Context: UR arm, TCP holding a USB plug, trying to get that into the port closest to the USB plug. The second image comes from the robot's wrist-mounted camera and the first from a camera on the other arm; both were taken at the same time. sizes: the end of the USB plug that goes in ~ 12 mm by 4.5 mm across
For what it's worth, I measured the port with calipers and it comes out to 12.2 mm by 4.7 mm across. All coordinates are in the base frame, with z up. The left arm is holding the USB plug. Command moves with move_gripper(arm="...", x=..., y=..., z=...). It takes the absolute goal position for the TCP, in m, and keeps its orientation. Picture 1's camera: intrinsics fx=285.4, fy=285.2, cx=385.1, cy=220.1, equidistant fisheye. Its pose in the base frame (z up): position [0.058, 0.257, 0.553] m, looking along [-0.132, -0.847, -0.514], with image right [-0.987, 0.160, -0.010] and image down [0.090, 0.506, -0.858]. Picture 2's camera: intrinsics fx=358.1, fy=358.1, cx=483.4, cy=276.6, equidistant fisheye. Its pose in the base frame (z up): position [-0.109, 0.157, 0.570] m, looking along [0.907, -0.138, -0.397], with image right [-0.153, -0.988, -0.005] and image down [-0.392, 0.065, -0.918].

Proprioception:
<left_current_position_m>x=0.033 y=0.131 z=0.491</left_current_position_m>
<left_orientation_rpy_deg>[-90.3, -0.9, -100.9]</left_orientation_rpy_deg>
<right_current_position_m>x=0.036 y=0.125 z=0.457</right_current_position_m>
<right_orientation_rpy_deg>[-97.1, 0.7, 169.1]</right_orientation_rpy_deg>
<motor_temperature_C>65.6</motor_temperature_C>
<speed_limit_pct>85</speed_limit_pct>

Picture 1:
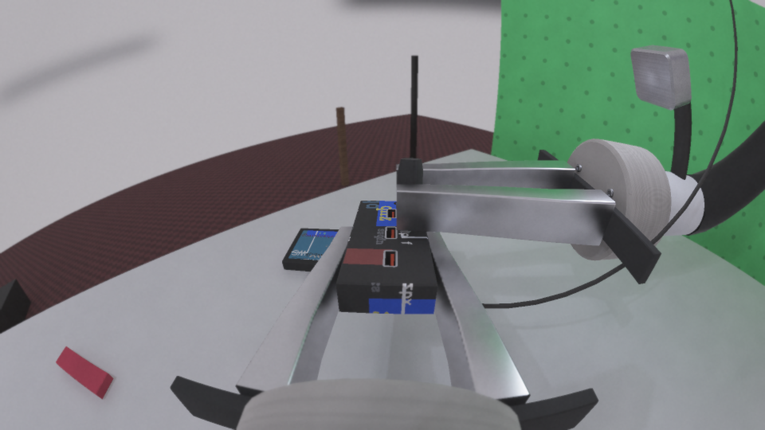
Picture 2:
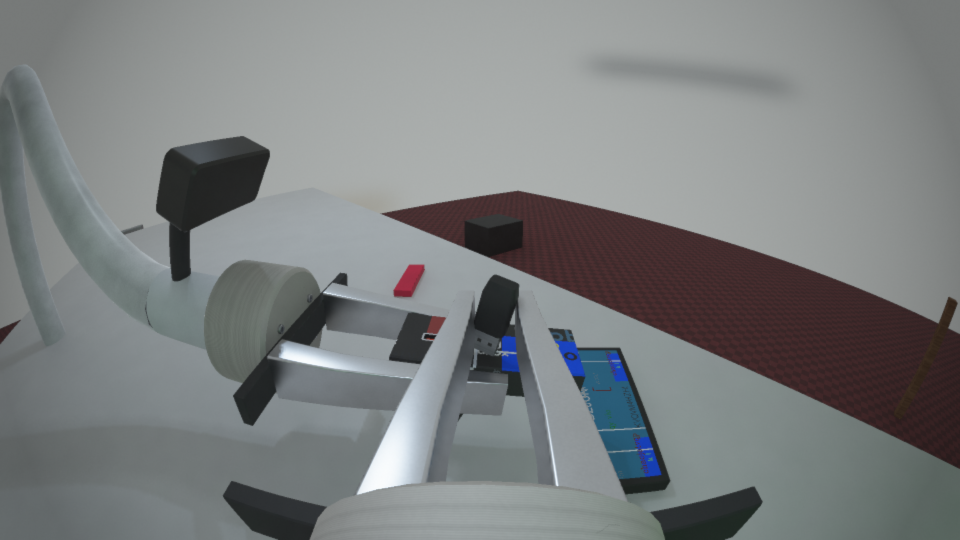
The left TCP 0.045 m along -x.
move_gripper(arm="left", x=-0.012, y=0.131, z=0.491)
